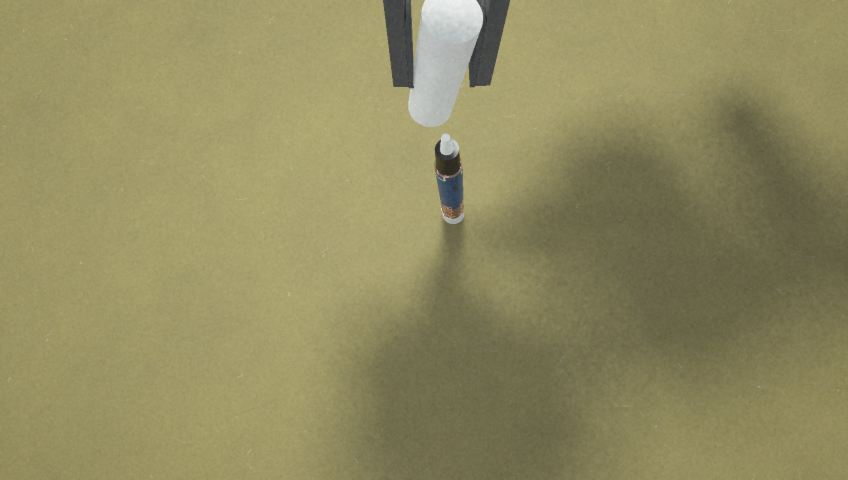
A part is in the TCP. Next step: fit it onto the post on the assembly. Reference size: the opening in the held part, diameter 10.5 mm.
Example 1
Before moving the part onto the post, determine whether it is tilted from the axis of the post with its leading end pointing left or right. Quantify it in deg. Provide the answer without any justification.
11° left
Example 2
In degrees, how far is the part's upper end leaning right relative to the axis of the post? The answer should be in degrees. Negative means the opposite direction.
11
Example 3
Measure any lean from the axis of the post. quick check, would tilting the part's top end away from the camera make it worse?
no
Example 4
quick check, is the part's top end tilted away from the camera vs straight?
no
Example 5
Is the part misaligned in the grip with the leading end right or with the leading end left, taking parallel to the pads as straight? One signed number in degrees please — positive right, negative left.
-6
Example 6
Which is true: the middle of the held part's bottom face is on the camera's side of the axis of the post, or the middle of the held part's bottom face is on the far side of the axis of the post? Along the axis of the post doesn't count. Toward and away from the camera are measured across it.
Far side
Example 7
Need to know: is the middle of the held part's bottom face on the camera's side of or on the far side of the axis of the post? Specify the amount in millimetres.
8.6 mm to the far side
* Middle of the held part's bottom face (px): (430, 107)
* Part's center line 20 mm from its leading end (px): (438, 73)
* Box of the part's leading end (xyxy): [408, 87, 451, 127]
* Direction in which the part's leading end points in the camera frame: [-0.11, 0.19, 0.98]
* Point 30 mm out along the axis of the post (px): (440, 84)
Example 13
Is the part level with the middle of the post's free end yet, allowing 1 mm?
No
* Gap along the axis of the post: 6.1 mm
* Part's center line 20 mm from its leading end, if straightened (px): (424, 69)
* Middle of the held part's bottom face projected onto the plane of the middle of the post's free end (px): (431, 116)
